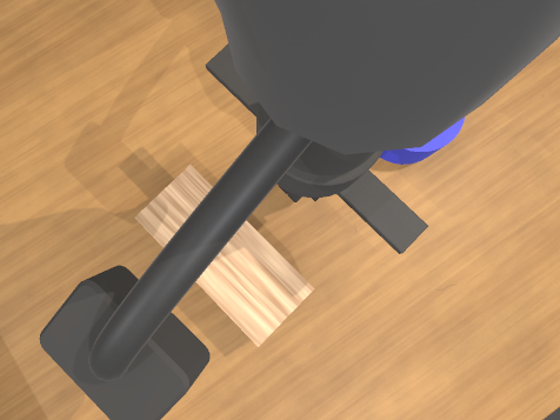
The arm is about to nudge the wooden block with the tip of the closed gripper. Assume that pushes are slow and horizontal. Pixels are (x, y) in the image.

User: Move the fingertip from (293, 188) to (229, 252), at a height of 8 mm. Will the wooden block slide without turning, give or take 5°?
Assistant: Yes
